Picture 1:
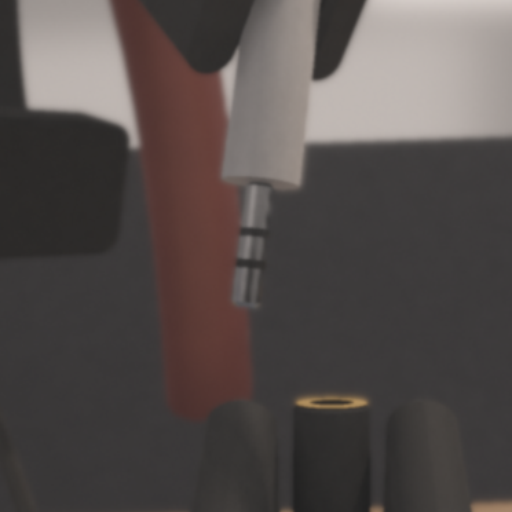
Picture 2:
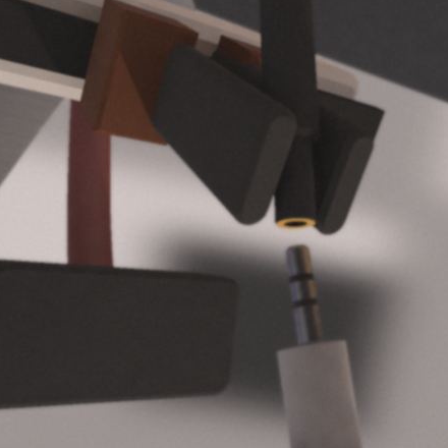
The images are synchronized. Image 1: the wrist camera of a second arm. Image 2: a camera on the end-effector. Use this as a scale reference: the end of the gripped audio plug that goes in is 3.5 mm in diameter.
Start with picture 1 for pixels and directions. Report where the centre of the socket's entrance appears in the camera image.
(331, 402)
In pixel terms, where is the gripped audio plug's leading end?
(245, 307)
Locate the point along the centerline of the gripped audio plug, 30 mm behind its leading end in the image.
(276, 53)
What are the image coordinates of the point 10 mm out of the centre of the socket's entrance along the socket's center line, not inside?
(331, 291)
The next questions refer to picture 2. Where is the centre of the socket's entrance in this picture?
(295, 223)
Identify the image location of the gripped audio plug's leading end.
(296, 246)
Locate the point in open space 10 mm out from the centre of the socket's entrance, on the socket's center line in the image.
(298, 281)
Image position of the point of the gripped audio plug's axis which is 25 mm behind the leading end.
(323, 430)
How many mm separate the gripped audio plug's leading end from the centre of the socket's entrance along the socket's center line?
8.1 mm
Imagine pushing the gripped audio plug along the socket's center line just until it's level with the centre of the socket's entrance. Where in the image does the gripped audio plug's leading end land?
(294, 192)
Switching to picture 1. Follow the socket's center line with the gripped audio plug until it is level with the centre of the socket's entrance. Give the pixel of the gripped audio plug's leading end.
(243, 384)
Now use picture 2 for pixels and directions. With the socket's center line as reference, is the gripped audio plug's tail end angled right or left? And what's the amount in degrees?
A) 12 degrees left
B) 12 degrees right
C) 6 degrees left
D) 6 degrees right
D
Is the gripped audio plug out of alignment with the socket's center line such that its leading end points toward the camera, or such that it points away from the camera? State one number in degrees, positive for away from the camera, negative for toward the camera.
-1
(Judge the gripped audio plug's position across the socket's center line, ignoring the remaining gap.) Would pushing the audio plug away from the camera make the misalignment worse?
No
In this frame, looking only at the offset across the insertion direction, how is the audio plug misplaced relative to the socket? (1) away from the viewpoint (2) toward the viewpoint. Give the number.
2
